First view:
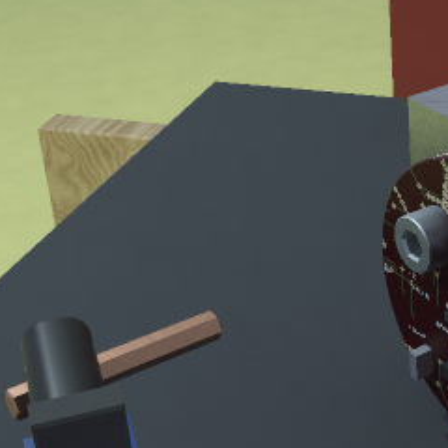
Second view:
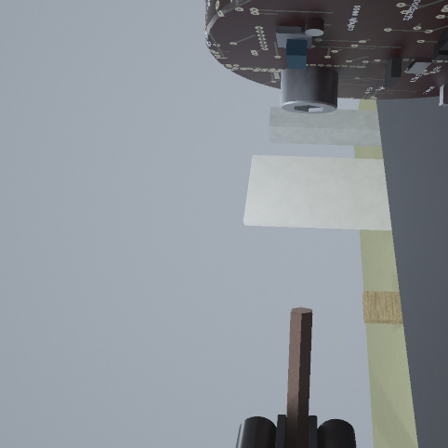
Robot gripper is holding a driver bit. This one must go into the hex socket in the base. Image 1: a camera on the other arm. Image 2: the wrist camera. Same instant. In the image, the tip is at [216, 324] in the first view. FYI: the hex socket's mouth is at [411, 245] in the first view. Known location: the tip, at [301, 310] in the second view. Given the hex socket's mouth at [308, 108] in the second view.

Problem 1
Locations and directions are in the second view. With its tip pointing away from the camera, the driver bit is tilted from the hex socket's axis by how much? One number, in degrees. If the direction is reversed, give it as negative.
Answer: 0
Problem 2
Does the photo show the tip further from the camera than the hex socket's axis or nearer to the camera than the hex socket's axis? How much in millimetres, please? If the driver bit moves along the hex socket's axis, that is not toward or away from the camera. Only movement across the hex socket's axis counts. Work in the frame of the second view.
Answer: 0.1 mm nearer
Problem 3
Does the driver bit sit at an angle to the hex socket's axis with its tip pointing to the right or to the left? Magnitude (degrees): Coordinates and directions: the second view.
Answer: 0°
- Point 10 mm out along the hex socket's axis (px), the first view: [378, 258]
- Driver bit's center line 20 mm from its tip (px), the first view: [132, 357]
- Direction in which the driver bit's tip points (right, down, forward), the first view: [0.74, -0.29, 0.61]
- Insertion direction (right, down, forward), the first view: [0.74, -0.30, 0.60]
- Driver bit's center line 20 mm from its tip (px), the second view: [298, 383]
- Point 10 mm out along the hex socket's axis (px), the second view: [307, 145]
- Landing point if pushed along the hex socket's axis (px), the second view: [308, 108]
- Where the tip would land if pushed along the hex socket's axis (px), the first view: [412, 245]
